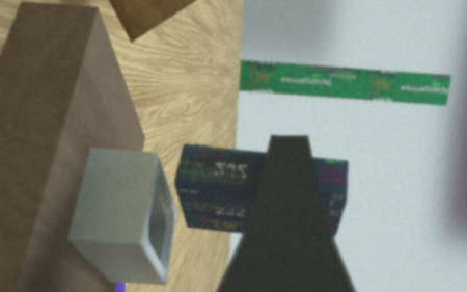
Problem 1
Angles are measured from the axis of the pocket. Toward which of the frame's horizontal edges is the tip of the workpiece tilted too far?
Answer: Toward the top edge
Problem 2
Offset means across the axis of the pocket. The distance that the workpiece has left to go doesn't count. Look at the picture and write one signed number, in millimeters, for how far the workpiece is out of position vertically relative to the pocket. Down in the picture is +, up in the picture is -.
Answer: -10 mm
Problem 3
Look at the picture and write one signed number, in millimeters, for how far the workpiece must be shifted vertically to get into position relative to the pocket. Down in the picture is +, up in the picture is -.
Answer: +10 mm
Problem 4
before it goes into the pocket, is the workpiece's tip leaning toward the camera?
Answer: no
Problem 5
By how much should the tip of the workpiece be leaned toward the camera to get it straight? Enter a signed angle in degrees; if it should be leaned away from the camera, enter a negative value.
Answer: 3.6°
